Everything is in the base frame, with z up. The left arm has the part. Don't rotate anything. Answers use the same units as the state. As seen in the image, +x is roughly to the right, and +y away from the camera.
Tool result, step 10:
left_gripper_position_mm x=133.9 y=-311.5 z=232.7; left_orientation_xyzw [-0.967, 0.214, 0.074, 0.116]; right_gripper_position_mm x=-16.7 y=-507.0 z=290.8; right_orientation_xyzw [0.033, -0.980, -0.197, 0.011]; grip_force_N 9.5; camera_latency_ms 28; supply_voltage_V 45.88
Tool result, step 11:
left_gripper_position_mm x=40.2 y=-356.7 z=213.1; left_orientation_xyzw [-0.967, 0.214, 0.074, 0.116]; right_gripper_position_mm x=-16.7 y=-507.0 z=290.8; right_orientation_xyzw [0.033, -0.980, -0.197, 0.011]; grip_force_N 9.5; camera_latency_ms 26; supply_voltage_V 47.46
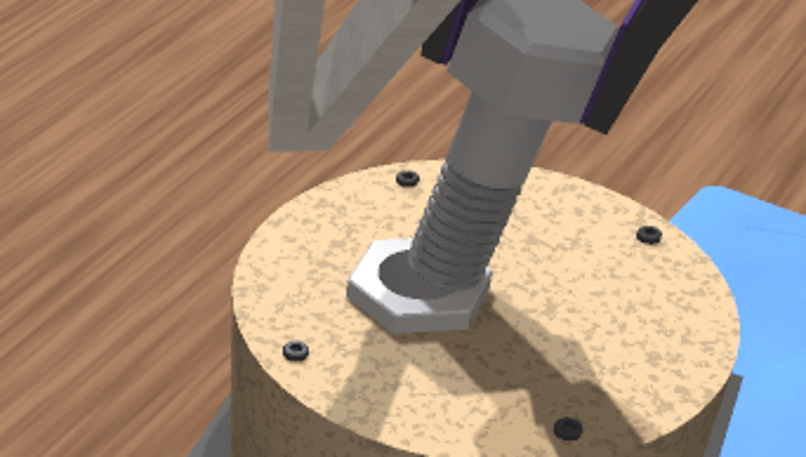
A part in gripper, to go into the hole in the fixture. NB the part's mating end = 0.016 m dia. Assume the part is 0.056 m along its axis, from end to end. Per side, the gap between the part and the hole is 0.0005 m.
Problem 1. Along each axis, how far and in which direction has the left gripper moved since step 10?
x=-93.7 y=-45.2 z=-19.6
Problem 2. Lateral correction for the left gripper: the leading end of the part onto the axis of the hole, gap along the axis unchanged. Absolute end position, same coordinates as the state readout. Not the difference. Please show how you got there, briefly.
Now at x=40.2 y=-356.7 z=213.1
Move by x=-4.5 y=-0.1 z=0.0
x: 40.2 - 4.5 = 35.7
y: -356.7 - 0.1 = -356.8
z: 213.1 + 0.0 = 213.1
Answer: x=35.7 y=-356.8 z=213.1
